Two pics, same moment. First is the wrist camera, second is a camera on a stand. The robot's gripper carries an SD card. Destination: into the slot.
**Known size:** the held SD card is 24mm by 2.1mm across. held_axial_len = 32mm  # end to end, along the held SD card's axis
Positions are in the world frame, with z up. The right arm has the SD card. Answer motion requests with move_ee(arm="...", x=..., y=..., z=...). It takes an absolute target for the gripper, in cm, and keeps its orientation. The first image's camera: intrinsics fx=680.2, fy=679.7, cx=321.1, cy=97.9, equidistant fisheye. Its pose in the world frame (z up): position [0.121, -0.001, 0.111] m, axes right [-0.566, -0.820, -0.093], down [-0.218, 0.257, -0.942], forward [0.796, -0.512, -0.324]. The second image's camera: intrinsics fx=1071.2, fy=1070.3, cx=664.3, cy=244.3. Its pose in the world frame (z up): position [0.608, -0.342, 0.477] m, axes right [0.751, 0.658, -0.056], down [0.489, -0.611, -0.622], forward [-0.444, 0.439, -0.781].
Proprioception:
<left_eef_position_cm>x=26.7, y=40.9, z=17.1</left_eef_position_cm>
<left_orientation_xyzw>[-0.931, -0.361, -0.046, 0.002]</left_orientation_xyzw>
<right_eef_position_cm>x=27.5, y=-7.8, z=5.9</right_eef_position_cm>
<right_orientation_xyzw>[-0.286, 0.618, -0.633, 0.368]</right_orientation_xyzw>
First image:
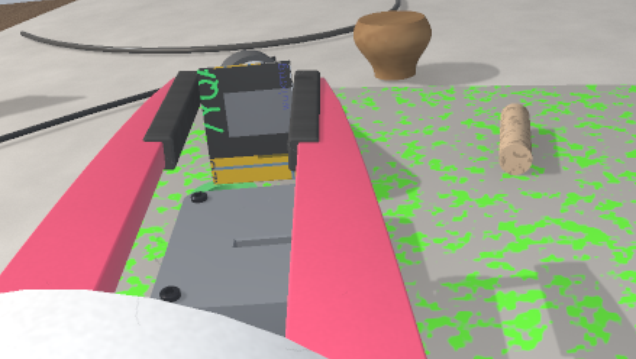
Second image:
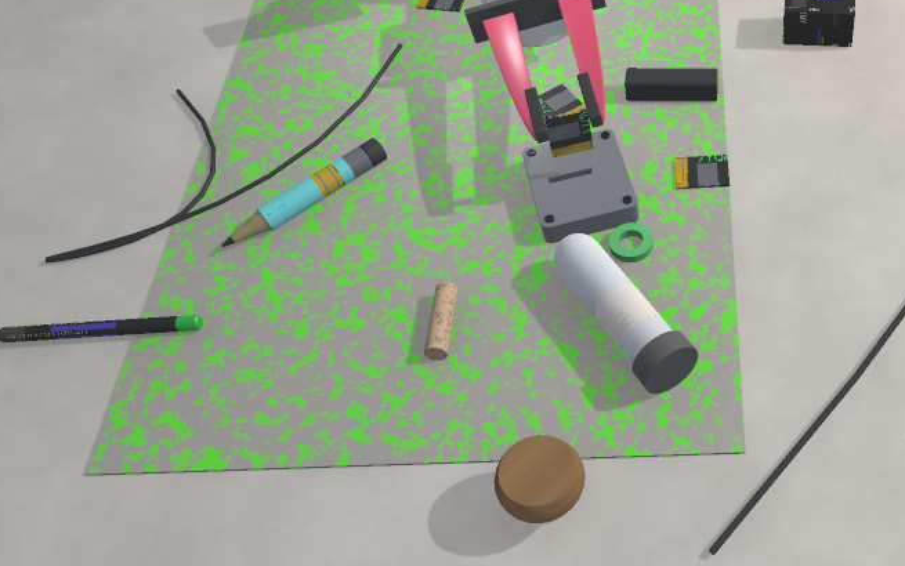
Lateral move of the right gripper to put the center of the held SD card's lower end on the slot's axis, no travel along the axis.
move_ee(arm="right", x=27.2, y=-8.1, z=5.9)
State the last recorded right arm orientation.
[-0.286, 0.618, -0.633, 0.368]
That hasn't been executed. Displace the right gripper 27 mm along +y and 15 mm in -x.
move_ee(arm="right", x=26.0, y=-5.1, z=5.9)
